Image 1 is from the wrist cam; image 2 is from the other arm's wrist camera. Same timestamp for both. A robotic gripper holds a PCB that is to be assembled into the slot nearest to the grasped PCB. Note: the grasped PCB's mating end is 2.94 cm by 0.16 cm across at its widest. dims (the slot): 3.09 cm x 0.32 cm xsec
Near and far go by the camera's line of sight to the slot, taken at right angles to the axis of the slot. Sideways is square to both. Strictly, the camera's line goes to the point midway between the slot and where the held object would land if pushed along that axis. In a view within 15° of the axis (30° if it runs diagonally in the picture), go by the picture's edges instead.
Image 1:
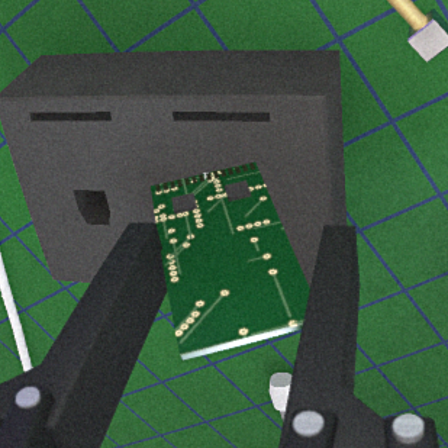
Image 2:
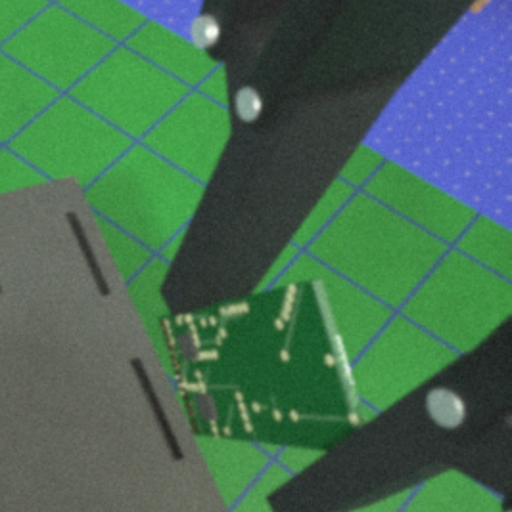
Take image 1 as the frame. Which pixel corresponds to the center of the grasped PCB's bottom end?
[203, 175]
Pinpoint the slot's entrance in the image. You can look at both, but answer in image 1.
[220, 116]
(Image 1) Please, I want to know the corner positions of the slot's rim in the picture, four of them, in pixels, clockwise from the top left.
[172, 111], [269, 112], [270, 121], [173, 120]
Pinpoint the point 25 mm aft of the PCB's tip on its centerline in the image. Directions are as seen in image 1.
[218, 227]
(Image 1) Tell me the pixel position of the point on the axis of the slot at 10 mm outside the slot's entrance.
[211, 132]
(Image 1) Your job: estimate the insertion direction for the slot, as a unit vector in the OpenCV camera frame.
[0.04, -0.55, 0.84]
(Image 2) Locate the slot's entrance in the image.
[156, 407]
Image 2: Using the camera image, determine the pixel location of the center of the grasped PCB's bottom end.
[178, 374]
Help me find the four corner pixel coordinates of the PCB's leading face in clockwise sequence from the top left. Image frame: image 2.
[157, 316], [163, 315], [198, 432], [192, 434]
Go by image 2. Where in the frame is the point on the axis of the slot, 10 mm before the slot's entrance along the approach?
[165, 393]
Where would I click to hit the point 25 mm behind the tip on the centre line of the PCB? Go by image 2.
[227, 372]
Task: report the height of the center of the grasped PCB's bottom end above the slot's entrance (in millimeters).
28.7
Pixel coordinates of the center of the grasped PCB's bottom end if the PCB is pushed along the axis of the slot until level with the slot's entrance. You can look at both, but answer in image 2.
[150, 418]
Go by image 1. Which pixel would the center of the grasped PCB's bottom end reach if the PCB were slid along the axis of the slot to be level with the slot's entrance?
[229, 124]
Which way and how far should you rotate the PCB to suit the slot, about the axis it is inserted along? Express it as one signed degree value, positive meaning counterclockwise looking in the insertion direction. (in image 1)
-2°
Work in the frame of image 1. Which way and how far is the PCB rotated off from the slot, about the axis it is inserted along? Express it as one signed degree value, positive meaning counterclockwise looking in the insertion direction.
+2°
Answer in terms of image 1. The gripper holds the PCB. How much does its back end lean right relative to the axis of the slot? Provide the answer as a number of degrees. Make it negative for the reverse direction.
20
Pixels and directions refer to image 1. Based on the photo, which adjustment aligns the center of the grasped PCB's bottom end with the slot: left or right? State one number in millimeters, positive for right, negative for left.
-3.5
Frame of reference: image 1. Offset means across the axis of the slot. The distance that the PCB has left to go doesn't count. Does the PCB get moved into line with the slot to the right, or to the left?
left
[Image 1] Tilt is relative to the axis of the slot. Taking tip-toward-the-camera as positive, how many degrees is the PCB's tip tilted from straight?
-13 degrees
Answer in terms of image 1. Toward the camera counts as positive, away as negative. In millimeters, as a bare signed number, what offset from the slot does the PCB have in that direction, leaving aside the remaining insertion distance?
-1.0
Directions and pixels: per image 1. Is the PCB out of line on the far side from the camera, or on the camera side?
On the far side from the camera, 1.0 mm.
